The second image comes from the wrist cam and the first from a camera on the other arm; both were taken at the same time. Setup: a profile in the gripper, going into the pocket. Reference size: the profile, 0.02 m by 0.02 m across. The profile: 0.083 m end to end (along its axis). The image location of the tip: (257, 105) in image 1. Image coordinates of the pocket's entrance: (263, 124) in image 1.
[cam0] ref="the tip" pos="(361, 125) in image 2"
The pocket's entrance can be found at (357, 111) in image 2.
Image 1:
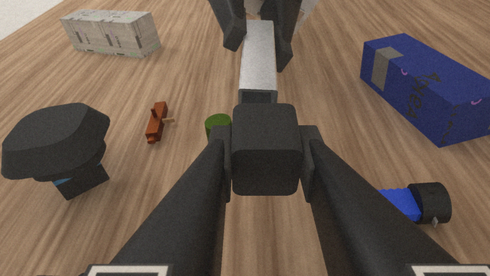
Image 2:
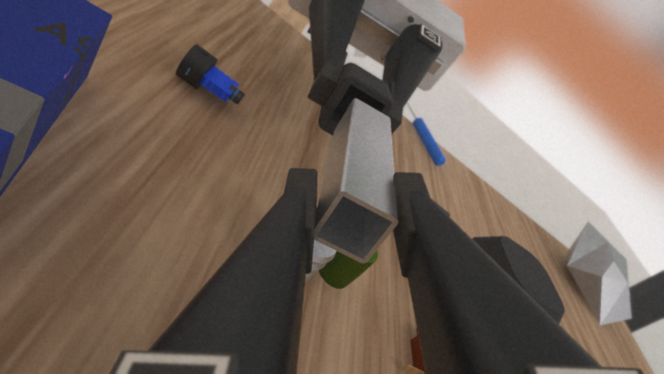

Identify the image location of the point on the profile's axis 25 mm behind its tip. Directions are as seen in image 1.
(257, 78)

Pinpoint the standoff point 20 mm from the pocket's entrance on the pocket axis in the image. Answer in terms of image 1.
(261, 98)

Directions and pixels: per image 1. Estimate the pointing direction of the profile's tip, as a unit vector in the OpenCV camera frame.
[-0.04, 0.69, -0.72]

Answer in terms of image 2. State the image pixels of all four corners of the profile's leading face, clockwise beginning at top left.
(354, 97), (391, 118), (369, 151), (333, 132)

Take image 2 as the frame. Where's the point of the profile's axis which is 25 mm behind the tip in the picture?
(360, 147)

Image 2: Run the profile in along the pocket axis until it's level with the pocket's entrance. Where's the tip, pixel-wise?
(361, 114)

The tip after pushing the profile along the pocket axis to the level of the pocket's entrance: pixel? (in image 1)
(258, 124)

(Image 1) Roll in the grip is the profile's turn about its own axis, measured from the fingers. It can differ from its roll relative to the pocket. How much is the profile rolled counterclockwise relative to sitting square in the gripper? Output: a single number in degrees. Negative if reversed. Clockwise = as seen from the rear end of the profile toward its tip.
-27

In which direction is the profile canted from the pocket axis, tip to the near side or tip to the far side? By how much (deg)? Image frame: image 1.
2° to the near side

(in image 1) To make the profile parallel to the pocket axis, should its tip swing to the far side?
yes
